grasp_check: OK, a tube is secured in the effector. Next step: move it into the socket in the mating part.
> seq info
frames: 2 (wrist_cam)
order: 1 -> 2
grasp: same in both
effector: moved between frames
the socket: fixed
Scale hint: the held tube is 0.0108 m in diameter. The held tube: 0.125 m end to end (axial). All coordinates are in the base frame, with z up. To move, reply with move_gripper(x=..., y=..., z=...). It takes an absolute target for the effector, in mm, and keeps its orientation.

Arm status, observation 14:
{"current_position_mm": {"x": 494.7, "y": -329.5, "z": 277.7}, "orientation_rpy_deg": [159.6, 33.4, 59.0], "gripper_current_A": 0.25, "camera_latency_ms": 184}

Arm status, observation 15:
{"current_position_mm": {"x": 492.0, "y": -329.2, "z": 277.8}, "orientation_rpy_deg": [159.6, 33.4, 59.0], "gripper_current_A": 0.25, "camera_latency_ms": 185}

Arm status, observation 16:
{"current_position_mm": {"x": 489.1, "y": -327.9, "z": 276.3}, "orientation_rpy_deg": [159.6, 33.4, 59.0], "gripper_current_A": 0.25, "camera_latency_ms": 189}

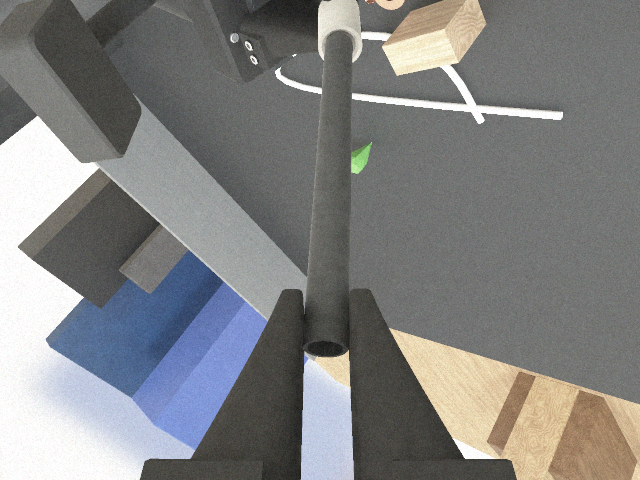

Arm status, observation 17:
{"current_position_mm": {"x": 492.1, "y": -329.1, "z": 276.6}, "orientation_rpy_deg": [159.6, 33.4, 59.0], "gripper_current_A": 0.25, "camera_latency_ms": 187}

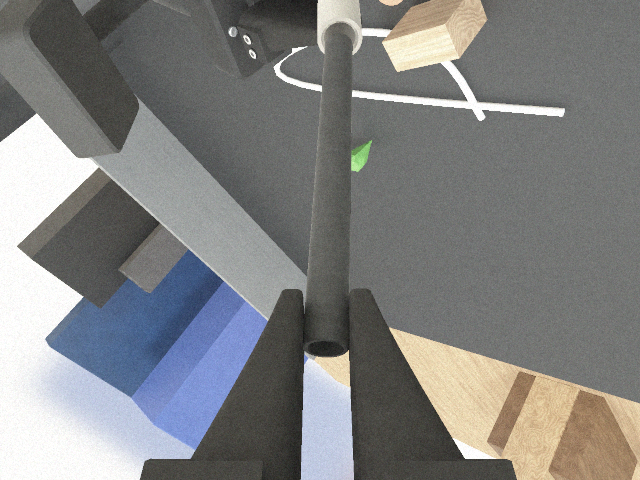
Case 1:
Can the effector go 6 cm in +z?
move_gripper(x=492.1, y=-329.1, z=336.6)
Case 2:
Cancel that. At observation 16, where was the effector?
{"x": 489.1, "y": -327.9, "z": 276.3}
